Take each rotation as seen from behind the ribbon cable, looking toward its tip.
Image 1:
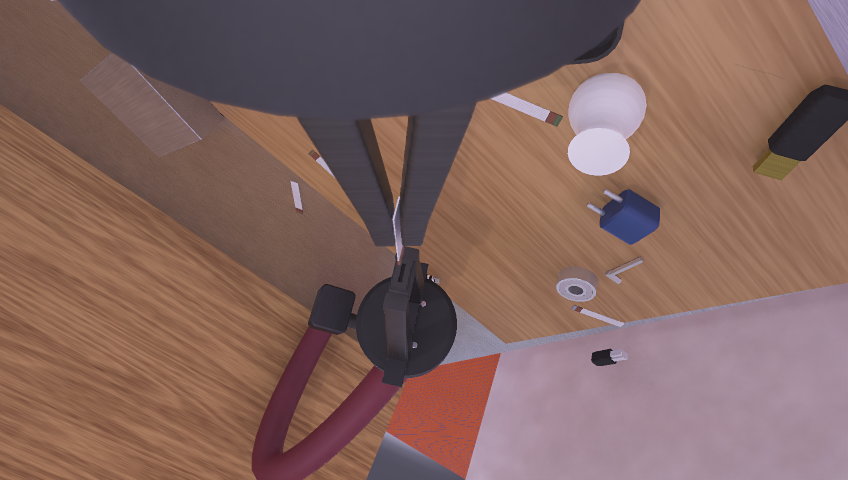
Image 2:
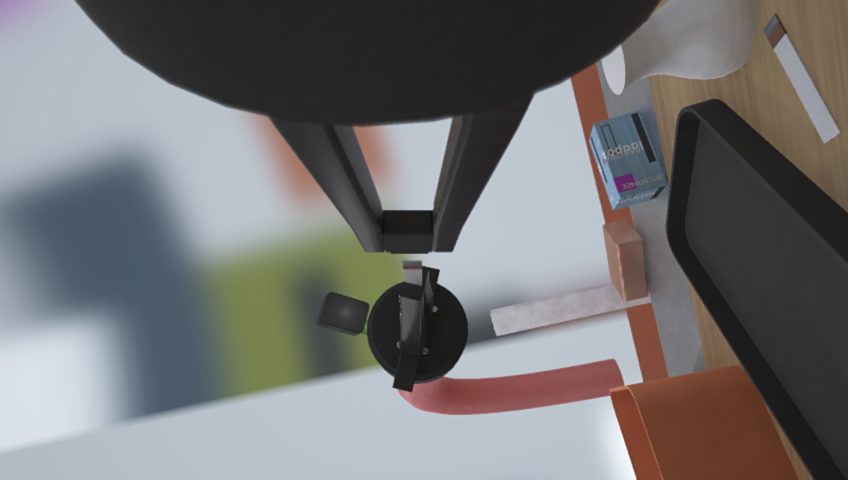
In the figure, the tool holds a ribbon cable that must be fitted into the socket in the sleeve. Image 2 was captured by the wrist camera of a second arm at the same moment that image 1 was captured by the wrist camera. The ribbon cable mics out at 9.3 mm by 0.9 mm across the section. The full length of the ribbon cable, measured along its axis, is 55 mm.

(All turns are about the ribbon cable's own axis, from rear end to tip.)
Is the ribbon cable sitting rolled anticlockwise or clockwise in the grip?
Clockwise

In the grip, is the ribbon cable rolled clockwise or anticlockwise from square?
Clockwise
